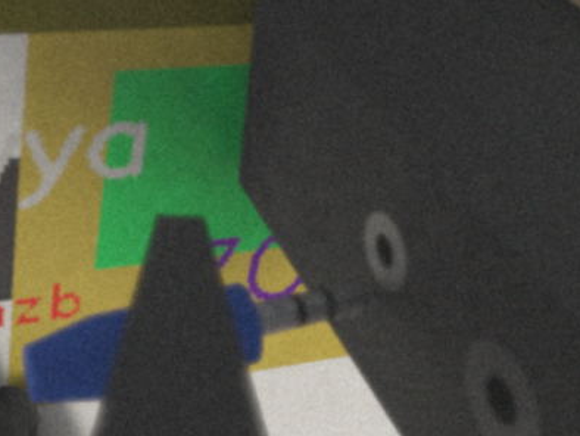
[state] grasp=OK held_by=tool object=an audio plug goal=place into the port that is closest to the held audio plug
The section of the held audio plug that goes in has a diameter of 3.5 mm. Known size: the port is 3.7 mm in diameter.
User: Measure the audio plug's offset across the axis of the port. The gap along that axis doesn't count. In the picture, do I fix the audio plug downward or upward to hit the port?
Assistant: Fix it upward in the picture.
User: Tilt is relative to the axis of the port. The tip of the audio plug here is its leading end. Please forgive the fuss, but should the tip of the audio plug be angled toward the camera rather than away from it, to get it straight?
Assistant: Yes
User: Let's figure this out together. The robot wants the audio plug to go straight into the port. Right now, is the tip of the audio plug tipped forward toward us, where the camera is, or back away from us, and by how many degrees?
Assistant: Back away from us, 3 degrees.
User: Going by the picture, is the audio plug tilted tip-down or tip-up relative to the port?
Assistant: tip-up
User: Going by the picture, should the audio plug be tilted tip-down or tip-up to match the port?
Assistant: tip-down
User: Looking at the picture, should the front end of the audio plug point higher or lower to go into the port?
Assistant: lower
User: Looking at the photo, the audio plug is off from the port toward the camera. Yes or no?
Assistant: No
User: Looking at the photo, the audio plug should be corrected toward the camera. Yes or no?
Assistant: Yes
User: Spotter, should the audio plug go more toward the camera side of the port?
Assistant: Yes
